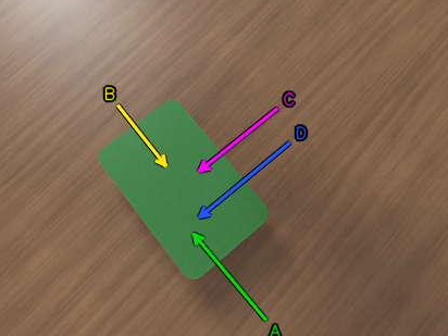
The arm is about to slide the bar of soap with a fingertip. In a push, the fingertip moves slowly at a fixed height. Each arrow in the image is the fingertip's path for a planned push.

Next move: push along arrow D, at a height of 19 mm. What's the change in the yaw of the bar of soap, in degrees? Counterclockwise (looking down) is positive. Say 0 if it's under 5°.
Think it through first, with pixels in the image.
The push goes from (289, 143) to (200, 216).
In the image, it goes mostly left.
The center of mass is at (182, 186).
The push's line passes below the center of mass.
Pushing left, below the center of mass, turns it clockwise.
Answer: -34
